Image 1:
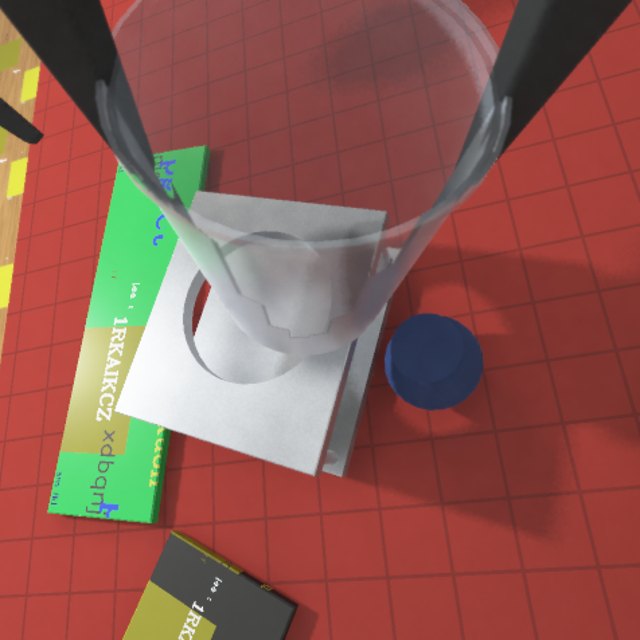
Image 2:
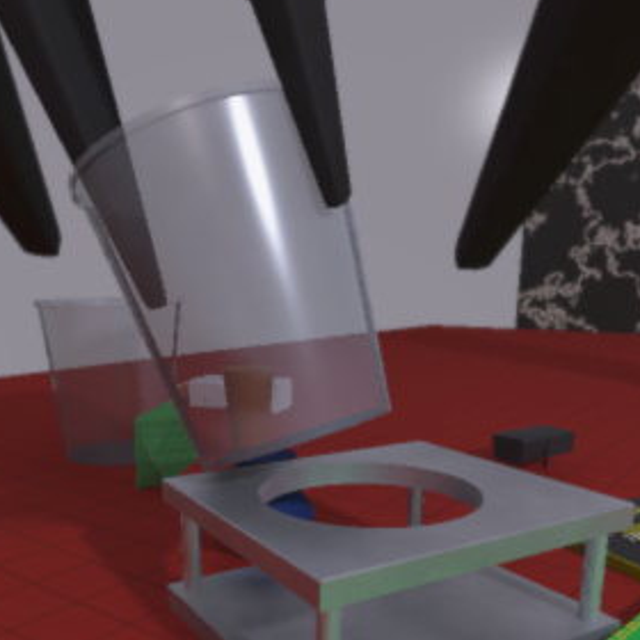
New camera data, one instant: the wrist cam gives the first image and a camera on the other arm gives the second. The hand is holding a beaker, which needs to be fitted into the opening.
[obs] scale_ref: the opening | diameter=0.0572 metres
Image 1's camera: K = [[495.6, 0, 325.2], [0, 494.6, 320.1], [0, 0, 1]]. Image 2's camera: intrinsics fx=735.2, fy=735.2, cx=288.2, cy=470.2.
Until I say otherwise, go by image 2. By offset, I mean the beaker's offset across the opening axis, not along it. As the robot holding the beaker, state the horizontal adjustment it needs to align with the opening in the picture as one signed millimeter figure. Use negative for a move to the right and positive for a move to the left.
-19.3 mm
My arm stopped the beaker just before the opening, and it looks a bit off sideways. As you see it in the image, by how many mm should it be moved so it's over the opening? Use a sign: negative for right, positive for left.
-19.3 mm
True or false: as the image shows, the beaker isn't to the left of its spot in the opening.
False
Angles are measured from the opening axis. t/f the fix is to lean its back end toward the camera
true
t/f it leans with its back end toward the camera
false
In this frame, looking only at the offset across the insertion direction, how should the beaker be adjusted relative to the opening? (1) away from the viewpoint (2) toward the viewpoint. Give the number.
2
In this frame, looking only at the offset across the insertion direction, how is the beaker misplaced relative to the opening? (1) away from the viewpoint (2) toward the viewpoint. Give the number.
1
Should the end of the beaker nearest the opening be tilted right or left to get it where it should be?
left
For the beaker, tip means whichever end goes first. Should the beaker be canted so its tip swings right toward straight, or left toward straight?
Left
